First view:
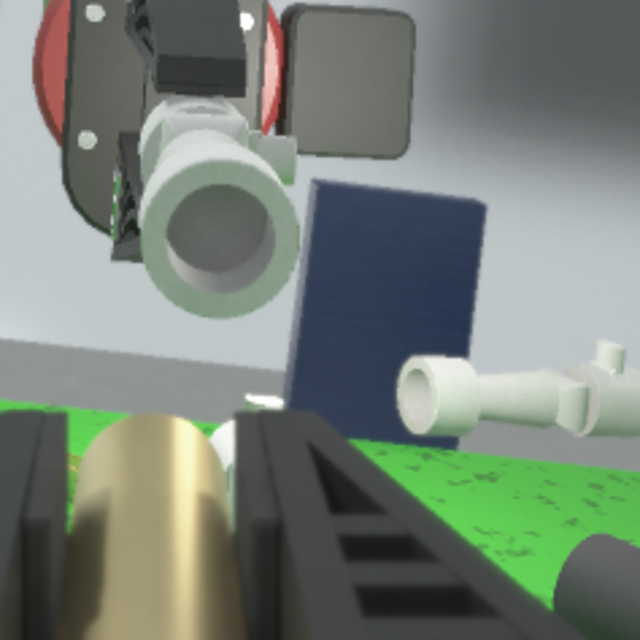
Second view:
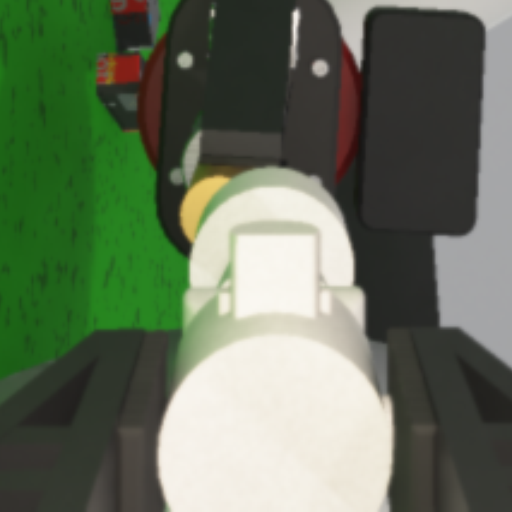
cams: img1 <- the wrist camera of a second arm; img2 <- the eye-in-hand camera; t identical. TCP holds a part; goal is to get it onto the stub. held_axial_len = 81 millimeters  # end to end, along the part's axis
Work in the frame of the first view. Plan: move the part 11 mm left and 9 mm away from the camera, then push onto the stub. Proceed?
Yes. It's already straight, so go ahead.
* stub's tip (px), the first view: (151, 488)
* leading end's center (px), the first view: (220, 239)
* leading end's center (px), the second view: (271, 243)
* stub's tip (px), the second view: (218, 214)
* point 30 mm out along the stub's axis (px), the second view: (210, 249)
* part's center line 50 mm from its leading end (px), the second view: (273, 348)
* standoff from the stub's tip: 68 mm
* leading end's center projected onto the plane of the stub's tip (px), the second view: (273, 167)
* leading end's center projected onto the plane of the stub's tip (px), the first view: (251, 384)

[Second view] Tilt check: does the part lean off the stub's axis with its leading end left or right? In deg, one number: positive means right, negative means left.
-1
